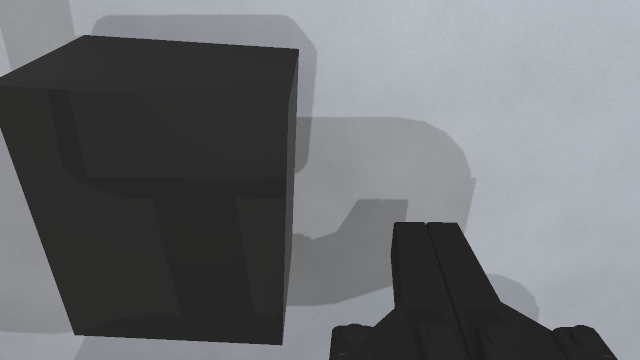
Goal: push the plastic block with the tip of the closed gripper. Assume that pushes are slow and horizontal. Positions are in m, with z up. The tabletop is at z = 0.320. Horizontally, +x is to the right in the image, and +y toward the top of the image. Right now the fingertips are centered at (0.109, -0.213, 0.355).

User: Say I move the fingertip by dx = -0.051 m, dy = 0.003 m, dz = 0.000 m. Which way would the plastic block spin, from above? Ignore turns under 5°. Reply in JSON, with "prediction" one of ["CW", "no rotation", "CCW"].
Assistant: {"prediction": "no rotation"}

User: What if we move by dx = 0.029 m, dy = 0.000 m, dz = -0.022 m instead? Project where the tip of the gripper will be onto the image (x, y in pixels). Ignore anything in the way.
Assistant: (504, 193)

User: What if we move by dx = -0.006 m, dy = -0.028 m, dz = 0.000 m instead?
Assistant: (389, 314)

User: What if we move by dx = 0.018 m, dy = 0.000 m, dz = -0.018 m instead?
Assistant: (474, 200)

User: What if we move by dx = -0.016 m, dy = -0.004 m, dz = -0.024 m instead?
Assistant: (354, 198)
